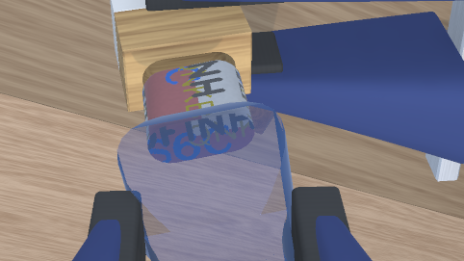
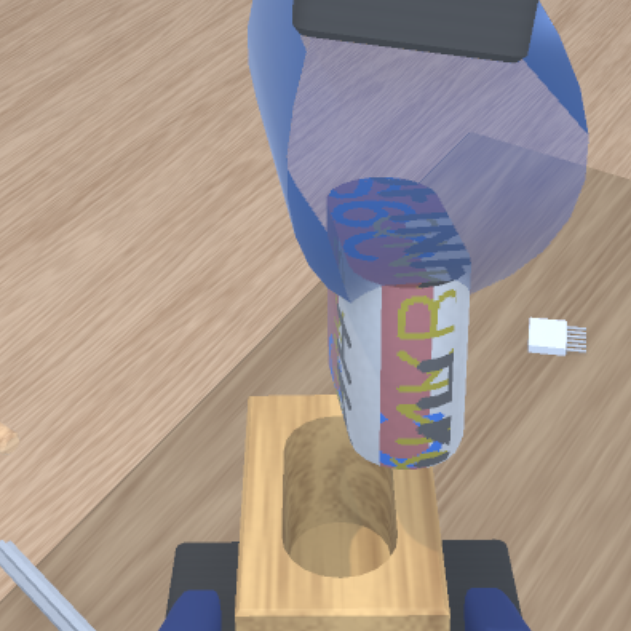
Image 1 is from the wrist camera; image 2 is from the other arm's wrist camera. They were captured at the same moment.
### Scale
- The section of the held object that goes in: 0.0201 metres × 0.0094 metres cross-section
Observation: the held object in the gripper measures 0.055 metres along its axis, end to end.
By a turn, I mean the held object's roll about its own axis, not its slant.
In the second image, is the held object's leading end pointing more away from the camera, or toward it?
away

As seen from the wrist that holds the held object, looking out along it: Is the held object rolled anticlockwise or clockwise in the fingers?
anticlockwise
